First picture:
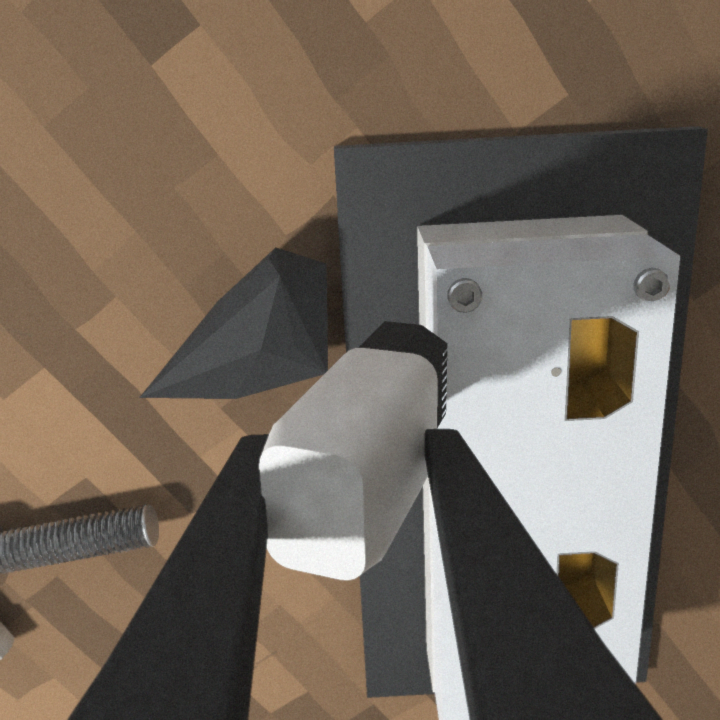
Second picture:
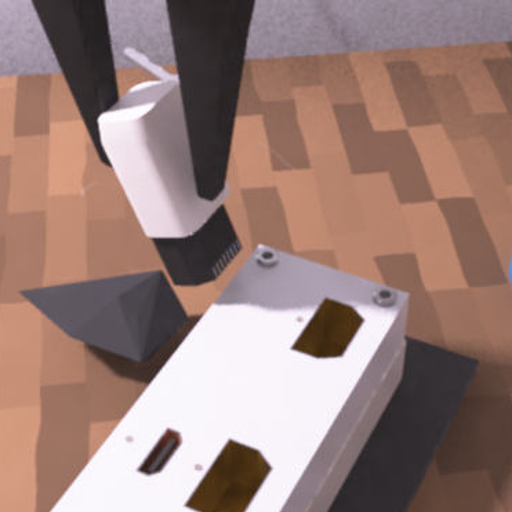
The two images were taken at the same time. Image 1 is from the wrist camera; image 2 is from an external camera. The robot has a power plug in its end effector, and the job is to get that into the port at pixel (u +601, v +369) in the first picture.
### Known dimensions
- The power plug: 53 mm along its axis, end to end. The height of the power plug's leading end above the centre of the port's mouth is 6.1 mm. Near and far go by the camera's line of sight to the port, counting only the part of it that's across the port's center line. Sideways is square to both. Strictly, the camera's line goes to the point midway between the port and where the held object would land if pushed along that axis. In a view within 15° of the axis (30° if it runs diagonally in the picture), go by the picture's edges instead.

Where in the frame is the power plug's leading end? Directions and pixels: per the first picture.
(415, 374)
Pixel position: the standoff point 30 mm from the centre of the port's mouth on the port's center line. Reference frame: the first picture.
(653, 435)
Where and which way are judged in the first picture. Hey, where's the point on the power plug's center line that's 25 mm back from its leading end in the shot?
(375, 429)
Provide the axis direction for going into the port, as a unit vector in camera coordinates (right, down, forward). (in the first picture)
[-0.02, -0.38, 0.93]
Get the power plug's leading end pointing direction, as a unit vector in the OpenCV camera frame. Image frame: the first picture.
[0.34, -0.37, 0.86]
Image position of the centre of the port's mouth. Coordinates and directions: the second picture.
(330, 330)
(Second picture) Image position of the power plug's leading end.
(211, 263)
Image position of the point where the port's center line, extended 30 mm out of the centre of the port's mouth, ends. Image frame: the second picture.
(334, 248)
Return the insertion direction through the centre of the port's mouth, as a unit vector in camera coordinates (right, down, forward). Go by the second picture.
[-0.01, 0.70, 0.71]
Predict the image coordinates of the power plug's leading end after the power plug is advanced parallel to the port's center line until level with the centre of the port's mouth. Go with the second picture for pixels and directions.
(212, 279)
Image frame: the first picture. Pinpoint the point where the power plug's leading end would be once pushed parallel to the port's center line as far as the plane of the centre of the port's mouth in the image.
(413, 363)
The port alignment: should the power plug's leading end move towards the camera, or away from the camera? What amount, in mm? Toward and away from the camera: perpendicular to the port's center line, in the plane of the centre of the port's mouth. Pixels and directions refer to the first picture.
away, 20.3 mm
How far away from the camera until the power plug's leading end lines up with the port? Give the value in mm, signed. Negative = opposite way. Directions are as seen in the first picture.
20.3
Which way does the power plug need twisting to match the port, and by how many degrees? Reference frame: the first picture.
Counterclockwise, 2°
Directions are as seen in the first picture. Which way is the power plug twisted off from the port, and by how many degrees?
Clockwise, 2°
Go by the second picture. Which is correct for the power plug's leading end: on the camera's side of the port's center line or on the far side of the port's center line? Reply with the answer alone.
far side
